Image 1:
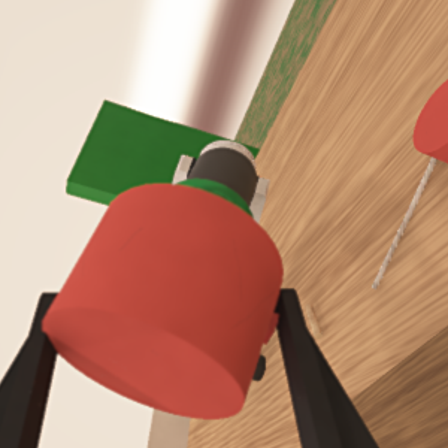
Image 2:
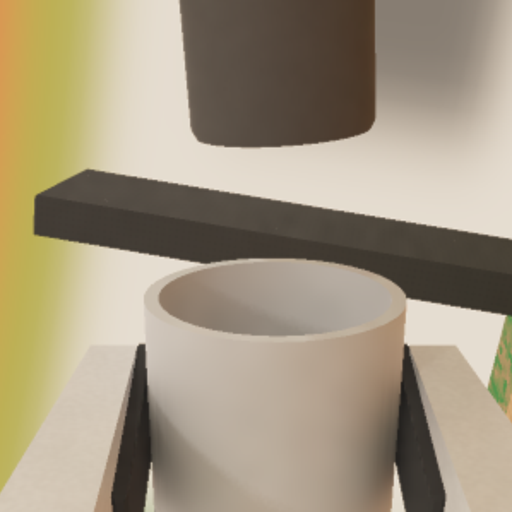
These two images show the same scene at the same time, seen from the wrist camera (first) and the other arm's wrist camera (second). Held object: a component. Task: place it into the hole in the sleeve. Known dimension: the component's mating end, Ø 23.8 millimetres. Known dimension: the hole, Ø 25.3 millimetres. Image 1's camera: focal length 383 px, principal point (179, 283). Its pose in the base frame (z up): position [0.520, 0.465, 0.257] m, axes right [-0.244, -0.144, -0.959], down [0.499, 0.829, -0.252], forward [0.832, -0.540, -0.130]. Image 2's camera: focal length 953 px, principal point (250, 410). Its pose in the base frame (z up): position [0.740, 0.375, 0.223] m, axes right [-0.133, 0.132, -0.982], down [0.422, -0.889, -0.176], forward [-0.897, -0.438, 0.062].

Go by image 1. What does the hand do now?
Tilt the component's tail end 4° right, pivoting on its tip. Move the component 0.7 mm left and 28.0 mm to the far side. Then push it straight in.
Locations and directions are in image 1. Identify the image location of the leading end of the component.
(225, 174)
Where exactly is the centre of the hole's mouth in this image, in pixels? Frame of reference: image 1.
(214, 204)
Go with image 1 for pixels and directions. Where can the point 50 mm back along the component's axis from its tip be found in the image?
(180, 277)
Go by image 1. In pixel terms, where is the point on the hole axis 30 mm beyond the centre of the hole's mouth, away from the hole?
(198, 254)
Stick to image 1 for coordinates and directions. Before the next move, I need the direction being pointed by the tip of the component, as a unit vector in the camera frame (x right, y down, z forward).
[0.33, -0.76, 0.55]
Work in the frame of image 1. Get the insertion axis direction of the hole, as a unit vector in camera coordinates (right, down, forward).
[0.27, -0.79, 0.55]
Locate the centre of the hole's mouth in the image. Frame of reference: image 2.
(274, 295)
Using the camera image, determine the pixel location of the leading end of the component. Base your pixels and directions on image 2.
(283, 131)
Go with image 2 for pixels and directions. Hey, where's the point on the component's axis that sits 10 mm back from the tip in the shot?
(279, 49)
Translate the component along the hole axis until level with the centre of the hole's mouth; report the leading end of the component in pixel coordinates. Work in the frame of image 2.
(281, 229)
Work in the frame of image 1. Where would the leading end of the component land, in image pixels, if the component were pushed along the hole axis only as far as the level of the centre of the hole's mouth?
(232, 153)
